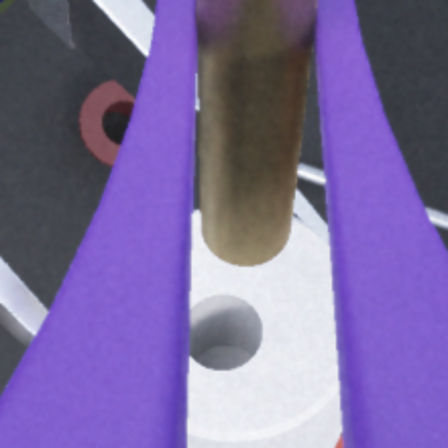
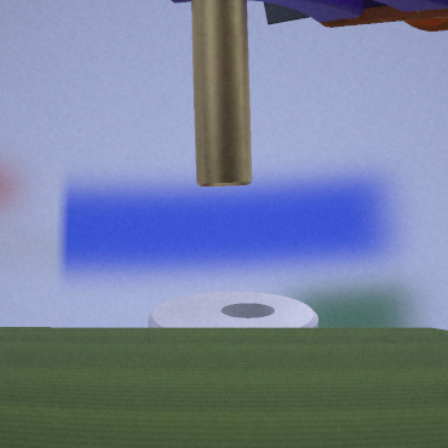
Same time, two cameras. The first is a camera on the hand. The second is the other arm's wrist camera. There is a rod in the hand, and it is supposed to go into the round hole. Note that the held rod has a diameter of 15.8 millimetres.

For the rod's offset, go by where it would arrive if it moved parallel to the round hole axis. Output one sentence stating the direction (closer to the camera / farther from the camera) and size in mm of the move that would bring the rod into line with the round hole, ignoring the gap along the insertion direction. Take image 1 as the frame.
Move it 4.5 mm closer to the camera.

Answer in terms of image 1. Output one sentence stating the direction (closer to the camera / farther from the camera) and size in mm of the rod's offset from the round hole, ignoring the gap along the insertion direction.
The rod is 4.5 mm farther from the camera.

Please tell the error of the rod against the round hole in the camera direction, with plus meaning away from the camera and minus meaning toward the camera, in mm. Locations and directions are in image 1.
+4.5 mm

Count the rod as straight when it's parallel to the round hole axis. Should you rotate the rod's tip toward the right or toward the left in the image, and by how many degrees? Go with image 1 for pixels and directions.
Toward the right, 1.7°

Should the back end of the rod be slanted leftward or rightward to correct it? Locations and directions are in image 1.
It should be slanted leftward.

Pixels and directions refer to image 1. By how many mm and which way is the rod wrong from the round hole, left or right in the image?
5.0 mm right

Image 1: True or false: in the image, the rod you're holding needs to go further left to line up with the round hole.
True

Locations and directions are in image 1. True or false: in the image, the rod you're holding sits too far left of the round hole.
False
